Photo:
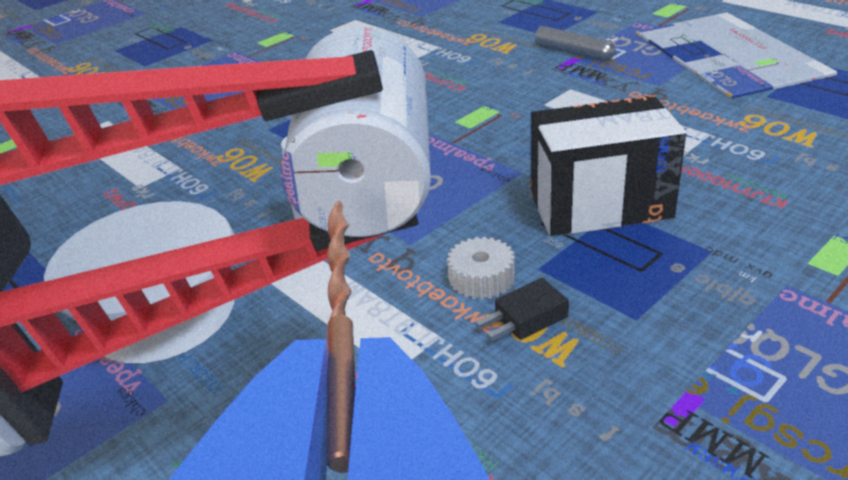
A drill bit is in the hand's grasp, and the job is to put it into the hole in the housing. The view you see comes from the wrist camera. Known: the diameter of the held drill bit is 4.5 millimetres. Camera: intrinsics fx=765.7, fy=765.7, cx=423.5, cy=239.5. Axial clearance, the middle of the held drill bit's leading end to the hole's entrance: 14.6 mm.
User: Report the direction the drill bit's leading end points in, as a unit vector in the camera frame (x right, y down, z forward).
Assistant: [-0.10, -0.56, 0.82]
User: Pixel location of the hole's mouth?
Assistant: (351, 170)
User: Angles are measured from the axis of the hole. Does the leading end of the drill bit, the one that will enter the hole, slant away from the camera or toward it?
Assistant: away
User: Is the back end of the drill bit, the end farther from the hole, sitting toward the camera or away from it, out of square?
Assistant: Toward the camera
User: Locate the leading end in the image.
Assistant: (338, 209)
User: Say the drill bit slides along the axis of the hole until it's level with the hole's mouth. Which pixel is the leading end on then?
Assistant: (342, 170)
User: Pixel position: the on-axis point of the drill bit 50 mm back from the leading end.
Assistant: (341, 373)
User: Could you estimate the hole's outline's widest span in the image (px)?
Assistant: 25 px
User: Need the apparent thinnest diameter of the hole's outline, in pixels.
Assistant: 21 px
